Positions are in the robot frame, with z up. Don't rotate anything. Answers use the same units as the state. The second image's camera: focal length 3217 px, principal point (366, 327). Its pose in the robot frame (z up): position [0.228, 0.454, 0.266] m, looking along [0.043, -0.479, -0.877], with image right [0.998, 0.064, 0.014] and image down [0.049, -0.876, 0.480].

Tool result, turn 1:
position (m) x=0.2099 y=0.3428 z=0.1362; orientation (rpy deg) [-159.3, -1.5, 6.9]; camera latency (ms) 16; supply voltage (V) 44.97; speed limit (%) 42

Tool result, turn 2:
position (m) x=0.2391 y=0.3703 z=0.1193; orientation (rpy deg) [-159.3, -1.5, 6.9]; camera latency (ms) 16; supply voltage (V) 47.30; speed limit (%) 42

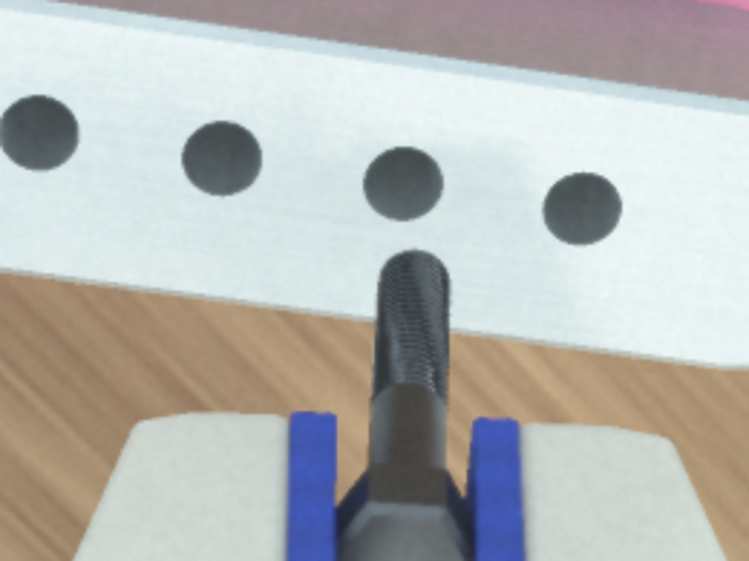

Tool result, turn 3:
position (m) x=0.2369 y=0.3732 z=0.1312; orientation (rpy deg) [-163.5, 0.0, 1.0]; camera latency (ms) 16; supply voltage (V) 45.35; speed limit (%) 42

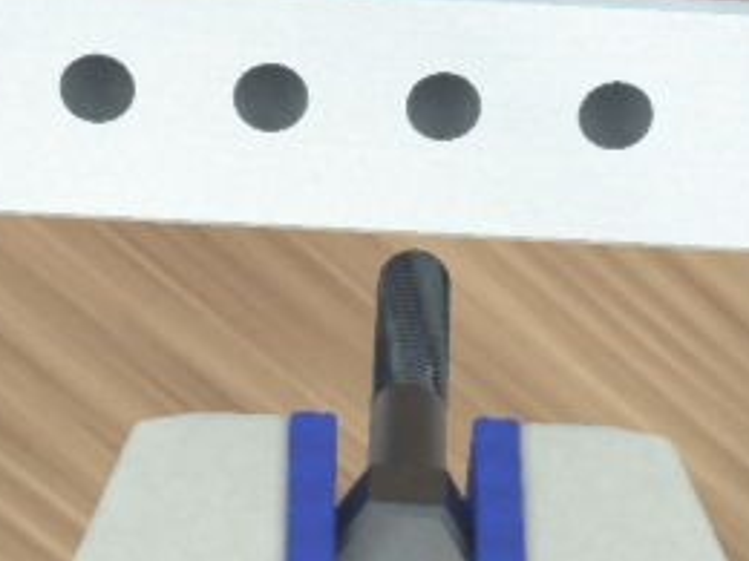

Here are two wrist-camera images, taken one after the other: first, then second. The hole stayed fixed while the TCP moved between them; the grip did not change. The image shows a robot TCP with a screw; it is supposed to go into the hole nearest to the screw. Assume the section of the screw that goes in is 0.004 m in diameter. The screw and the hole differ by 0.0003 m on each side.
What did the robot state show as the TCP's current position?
x=0.2369 y=0.3732 z=0.1312
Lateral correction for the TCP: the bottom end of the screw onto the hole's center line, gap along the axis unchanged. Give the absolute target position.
x=0.2394 y=0.3725 z=0.1312
